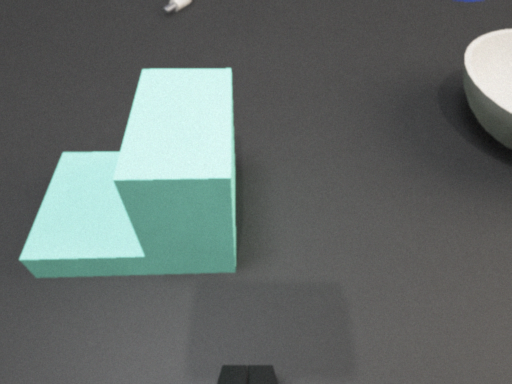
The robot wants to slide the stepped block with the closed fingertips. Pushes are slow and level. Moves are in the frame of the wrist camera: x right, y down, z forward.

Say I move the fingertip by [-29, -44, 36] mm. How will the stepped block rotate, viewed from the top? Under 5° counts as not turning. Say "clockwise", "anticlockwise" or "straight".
straight

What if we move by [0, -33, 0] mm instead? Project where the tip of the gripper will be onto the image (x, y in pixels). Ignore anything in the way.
[247, 279]
